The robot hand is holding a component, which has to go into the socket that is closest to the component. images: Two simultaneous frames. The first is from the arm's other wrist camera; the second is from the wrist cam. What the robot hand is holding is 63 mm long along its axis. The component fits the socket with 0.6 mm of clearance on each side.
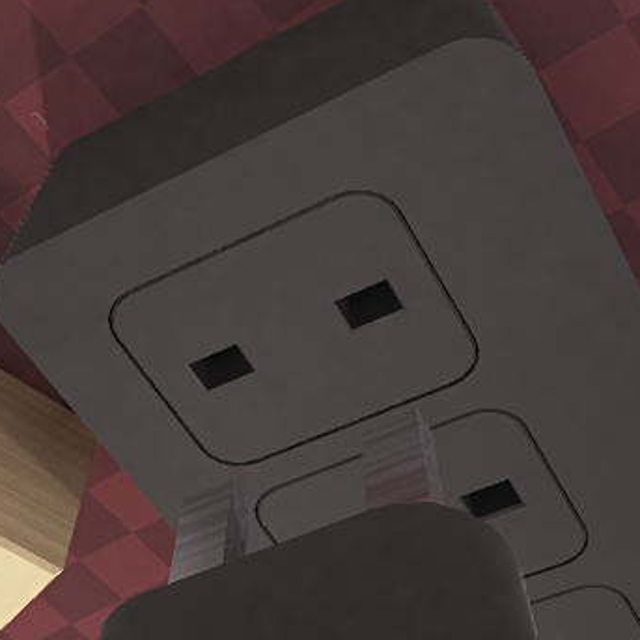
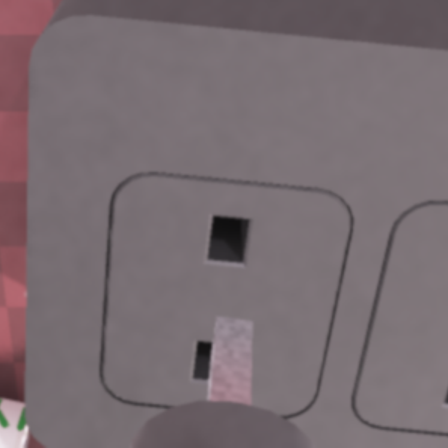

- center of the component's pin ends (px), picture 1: (304, 463)
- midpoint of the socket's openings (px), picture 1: (293, 339)
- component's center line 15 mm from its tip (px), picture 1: (302, 588)
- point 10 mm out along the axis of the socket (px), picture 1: (293, 395)
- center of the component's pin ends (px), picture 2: (221, 410)
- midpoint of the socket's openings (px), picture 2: (219, 304)
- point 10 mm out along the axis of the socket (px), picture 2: (219, 354)
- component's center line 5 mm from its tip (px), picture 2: (218, 444)
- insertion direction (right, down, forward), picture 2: [0.04, -0.40, 0.92]
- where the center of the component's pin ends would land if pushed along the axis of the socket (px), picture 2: (220, 296)
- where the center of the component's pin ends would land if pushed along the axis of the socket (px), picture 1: (303, 334)
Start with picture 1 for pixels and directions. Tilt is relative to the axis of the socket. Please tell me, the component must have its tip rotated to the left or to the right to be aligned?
To the left.
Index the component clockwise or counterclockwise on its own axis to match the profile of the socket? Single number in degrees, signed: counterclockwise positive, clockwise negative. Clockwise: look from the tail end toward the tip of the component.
0
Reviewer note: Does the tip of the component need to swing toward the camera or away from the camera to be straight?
The tip needs to swing 3° toward the camera.
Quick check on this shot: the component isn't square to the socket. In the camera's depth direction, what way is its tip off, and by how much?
Away from the camera, 3°
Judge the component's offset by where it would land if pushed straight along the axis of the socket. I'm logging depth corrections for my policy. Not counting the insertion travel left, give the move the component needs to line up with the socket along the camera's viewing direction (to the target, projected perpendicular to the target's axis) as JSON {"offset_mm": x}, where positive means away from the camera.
{"offset_mm": 0.7}
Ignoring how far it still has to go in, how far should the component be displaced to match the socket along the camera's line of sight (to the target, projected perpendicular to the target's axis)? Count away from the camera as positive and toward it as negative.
+0.7 mm
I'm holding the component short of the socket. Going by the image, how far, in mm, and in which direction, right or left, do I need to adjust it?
1.2 mm, left
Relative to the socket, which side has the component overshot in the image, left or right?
Right
